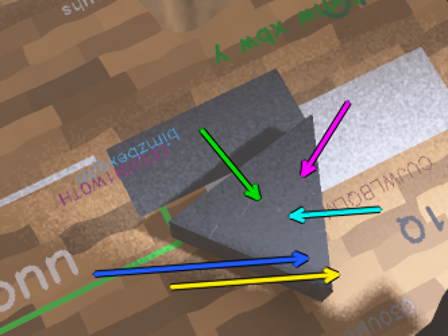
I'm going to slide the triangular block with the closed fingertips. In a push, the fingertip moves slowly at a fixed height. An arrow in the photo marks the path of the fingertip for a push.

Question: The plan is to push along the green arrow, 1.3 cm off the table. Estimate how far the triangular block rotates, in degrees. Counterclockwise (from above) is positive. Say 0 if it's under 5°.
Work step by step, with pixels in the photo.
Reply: The push goes from (202, 130) to (257, 197).
In the photo, it goes mostly down.
The center of mass is at (268, 216).
The push's line passes through the center of mass.
Pushing down, through the center of mass, slides it with almost no turn.
Answer: 0
